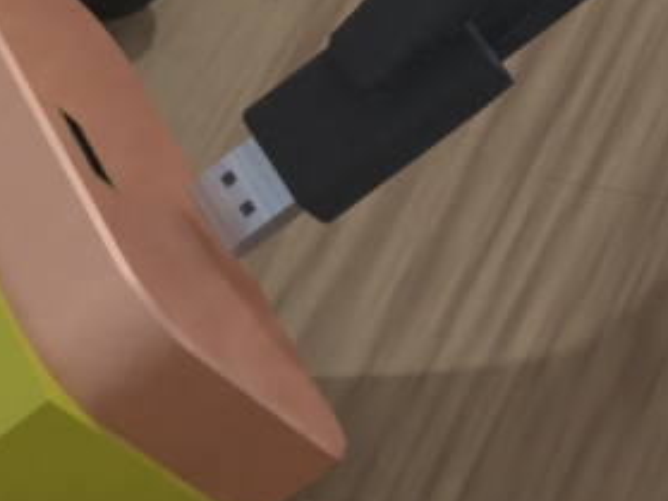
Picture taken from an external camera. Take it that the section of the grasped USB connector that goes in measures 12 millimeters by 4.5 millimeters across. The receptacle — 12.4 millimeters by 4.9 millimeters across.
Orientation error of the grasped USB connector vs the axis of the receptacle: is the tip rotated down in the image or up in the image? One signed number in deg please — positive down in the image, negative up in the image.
0
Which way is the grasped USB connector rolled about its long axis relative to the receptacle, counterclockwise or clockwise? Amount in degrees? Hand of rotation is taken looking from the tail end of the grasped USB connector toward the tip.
Counterclockwise, 9°
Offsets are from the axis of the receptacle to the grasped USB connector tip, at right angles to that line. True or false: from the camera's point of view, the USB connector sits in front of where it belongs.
False
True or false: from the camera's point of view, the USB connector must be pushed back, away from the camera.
False
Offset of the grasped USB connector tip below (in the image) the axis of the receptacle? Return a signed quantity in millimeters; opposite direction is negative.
+18.0
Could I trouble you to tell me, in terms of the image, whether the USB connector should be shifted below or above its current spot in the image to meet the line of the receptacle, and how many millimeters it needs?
Above, 18.0 mm
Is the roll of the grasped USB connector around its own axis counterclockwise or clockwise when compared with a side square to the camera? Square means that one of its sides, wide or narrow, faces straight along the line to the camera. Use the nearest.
Clockwise
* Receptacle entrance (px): (86, 148)
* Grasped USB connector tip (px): (211, 223)
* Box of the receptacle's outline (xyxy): [58, 108, 114, 189]
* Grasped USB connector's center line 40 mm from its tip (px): (452, 42)
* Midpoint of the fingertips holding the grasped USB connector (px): (367, 88)
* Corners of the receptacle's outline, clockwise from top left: (58, 108), (77, 123), (114, 189), (95, 174)
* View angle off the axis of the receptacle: 79°
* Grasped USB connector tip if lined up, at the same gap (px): (101, 136)
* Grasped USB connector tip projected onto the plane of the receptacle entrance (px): (196, 234)
